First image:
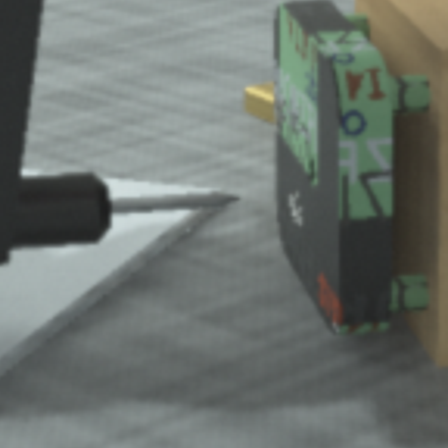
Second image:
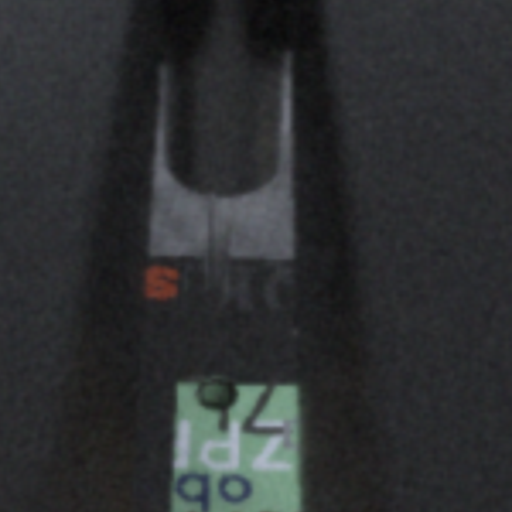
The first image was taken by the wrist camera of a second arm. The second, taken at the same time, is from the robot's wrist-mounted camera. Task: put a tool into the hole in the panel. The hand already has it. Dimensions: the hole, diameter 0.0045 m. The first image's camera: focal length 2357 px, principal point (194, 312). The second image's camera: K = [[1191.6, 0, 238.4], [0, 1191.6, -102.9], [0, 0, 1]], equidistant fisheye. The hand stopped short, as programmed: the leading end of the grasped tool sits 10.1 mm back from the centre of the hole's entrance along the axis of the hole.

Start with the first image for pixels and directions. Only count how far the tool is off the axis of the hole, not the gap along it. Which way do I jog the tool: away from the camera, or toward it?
toward
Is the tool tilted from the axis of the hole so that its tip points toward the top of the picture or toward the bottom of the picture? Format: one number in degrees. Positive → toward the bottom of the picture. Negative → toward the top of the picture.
+0.5
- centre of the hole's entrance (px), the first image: (311, 169)
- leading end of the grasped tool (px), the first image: (241, 198)
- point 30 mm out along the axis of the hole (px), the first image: (98, 185)
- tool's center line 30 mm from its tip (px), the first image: (27, 212)
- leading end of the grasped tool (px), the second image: (217, 308)
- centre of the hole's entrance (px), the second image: (216, 394)
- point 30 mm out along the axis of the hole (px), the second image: (223, 187)
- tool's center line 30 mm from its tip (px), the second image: (224, 73)
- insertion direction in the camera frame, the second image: [-0.03, 0.87, 0.49]
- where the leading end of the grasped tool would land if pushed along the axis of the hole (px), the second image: (215, 369)
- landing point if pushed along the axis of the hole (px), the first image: (312, 192)
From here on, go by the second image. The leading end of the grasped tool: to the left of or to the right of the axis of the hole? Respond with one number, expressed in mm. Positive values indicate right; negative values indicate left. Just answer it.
0
